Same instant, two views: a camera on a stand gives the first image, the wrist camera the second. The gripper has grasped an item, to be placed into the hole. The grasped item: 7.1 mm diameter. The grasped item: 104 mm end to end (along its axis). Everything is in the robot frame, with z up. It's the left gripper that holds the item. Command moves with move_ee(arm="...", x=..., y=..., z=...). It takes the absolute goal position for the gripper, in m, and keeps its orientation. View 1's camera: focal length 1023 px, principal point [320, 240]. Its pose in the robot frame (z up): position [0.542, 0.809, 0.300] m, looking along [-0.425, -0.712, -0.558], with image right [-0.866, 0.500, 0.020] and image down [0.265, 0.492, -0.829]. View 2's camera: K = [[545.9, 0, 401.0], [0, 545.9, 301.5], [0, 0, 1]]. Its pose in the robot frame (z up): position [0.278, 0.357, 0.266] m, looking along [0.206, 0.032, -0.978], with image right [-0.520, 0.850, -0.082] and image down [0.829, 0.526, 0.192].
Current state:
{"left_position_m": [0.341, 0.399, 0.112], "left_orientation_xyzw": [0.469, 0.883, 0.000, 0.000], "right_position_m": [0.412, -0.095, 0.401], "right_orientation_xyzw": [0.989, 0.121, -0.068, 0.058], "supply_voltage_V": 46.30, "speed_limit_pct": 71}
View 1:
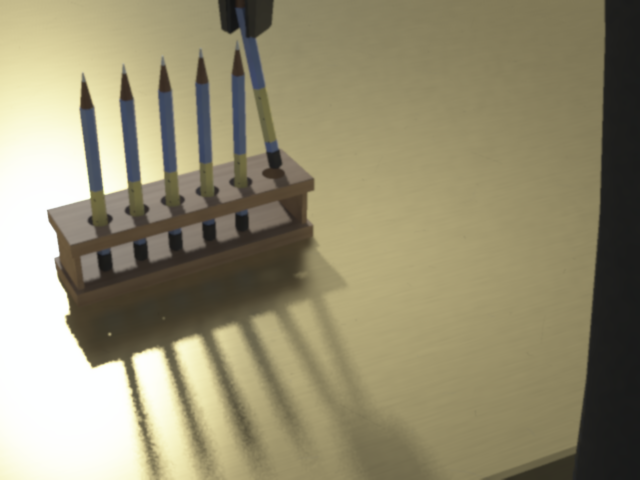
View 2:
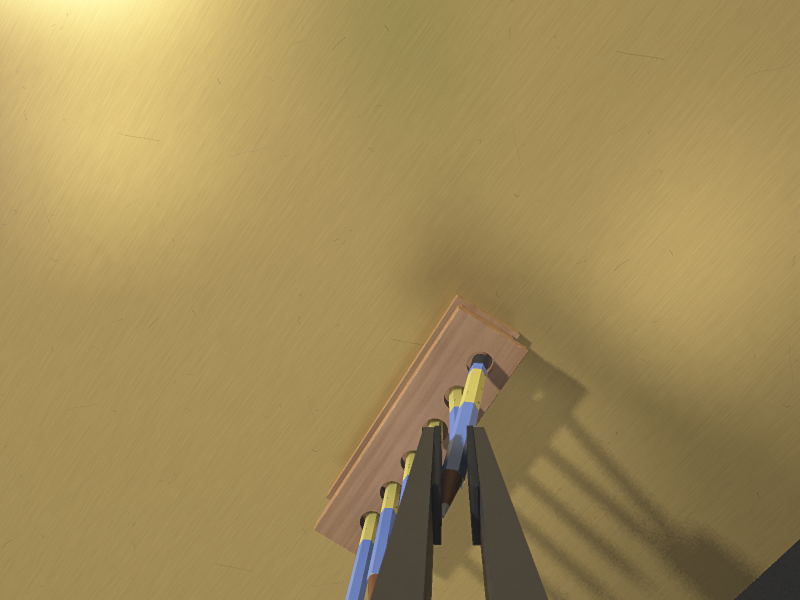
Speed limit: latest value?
71%
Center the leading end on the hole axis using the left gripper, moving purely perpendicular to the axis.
move_ee(arm="left", x=0.343, y=0.400, z=0.112)
